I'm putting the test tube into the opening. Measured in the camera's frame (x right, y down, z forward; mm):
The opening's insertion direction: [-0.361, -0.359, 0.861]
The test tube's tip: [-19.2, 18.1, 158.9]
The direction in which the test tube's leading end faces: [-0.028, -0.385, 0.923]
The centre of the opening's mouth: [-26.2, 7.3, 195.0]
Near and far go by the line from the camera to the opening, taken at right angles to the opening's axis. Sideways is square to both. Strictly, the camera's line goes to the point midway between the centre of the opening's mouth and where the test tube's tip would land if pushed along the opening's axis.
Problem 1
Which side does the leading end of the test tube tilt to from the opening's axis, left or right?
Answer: Right

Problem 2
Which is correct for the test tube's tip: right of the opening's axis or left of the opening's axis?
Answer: Left

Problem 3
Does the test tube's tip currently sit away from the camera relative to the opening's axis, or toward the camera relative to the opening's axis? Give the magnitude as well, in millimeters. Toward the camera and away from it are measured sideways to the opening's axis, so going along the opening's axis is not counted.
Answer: Toward, 6.4 mm
